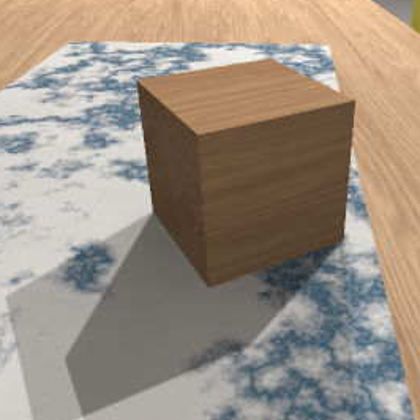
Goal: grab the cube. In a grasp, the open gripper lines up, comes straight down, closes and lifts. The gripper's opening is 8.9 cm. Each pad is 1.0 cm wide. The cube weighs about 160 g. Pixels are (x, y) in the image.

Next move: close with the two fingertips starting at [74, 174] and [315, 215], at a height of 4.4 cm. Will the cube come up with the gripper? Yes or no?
No
